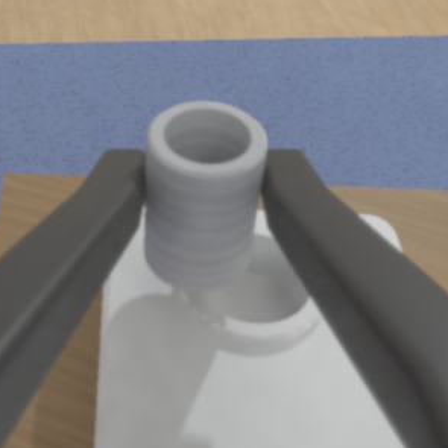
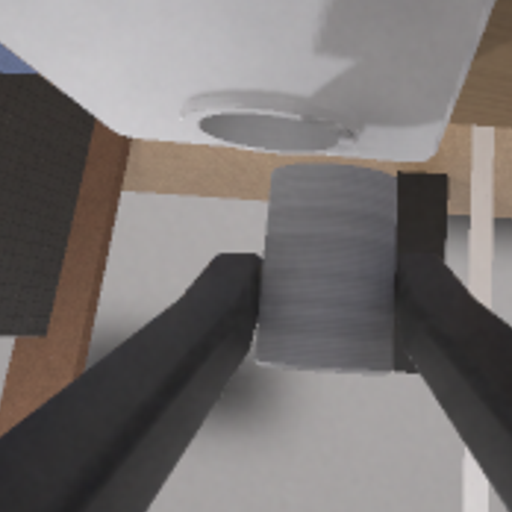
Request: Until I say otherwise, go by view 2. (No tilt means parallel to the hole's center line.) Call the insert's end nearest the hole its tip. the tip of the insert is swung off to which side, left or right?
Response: left
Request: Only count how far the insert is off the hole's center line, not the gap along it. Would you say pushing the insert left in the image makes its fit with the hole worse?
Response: No
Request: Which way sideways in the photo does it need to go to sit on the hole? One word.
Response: left
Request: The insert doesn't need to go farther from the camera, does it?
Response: Yes, it does.
